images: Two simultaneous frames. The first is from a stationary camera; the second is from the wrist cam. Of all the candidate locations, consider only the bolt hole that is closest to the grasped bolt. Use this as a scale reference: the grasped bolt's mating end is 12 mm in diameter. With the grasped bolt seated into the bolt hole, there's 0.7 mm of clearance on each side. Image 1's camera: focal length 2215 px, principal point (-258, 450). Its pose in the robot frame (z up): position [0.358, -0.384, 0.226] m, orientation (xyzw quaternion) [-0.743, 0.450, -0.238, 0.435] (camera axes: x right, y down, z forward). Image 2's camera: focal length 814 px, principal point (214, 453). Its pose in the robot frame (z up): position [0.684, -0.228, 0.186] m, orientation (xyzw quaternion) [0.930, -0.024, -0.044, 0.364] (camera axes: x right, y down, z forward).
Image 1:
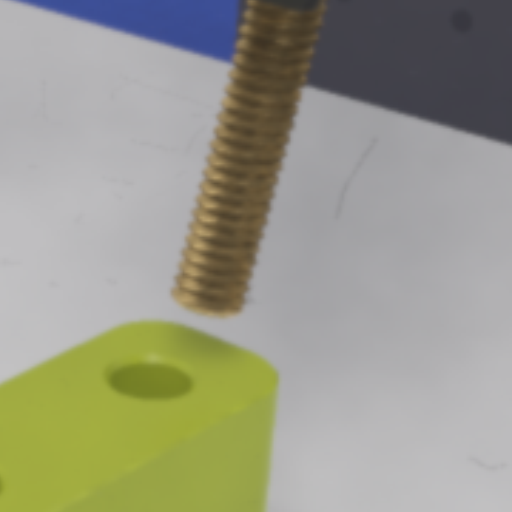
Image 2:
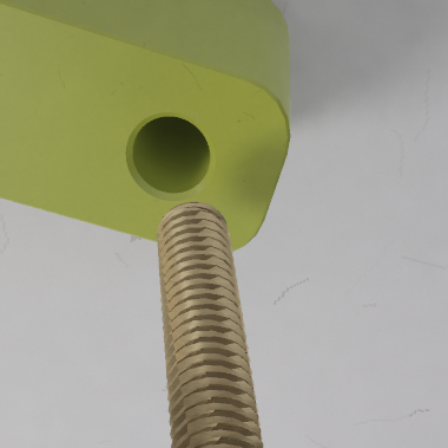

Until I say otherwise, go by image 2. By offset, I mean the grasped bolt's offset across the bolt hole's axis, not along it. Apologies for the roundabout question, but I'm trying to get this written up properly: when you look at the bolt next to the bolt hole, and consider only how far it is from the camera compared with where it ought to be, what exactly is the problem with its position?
It's too far from the camera

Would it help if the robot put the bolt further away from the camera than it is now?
No

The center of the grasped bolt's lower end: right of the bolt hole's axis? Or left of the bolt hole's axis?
Right

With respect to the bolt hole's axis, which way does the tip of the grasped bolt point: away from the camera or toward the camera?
Toward

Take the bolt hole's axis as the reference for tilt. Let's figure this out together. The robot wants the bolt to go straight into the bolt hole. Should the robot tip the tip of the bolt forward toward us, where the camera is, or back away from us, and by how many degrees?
Back away from us, 5.2 degrees.

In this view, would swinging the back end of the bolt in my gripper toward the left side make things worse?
No

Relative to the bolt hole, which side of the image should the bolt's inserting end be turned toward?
Right
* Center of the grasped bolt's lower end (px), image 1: (206, 303)
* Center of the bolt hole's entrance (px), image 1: (151, 376)
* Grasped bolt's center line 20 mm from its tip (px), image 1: (237, 186)
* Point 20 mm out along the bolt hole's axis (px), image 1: (158, 265)
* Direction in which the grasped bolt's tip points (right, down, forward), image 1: [-0.15, 0.88, 0.45]
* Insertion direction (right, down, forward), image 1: [0.04, 0.86, 0.51]
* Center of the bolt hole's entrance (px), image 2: (170, 158)
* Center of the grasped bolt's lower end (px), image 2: (192, 231)
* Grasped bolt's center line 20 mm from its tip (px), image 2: (201, 310)
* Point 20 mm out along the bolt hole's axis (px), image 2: (157, 213)
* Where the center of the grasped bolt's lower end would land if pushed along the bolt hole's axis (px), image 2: (198, 196)
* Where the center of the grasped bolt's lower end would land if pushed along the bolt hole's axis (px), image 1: (200, 374)

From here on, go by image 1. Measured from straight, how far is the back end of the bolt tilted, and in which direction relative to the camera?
5.3°, away from the camera

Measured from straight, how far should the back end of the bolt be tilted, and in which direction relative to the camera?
5.3°, toward the camera
